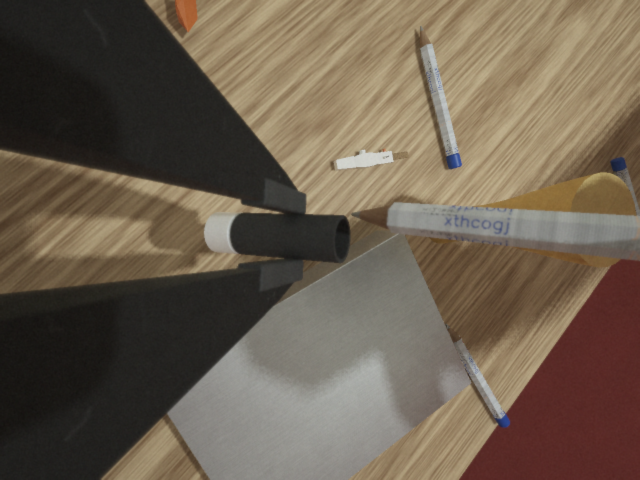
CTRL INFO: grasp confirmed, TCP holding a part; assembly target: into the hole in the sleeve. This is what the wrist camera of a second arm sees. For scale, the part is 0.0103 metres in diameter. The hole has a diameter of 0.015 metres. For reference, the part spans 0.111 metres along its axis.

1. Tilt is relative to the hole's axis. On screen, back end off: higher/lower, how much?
Lower, 3°
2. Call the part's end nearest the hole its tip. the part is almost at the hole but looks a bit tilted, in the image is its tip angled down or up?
its tip is angled up.
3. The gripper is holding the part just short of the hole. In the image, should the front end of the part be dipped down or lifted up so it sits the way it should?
down
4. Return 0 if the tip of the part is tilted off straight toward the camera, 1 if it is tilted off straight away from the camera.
1
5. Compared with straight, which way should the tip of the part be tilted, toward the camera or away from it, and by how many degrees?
Toward the camera, 10°
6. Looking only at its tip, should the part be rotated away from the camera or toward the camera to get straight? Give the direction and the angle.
Toward the camera, 10°
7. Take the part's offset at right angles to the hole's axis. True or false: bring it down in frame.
True
